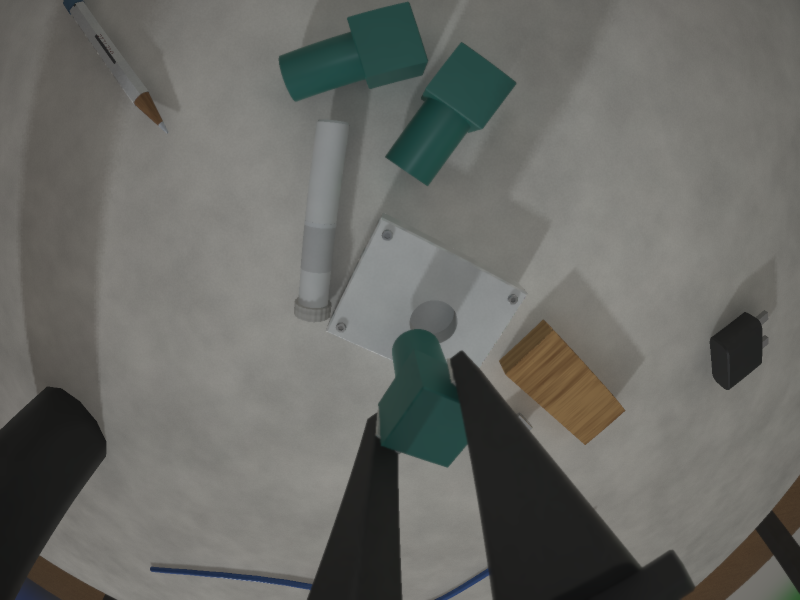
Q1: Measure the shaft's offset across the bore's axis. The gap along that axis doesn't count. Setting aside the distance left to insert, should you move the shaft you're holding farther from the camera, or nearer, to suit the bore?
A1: Nearer
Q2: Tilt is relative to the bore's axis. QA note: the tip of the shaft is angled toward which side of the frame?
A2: Left
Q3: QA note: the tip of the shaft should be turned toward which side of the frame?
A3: Right
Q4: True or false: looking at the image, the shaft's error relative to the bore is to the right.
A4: False
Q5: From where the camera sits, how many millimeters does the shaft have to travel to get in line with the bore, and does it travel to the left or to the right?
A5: 9.6 mm, to the right
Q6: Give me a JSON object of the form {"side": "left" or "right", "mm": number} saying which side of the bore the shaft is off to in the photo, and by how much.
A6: {"side": "left", "mm": 9.6}
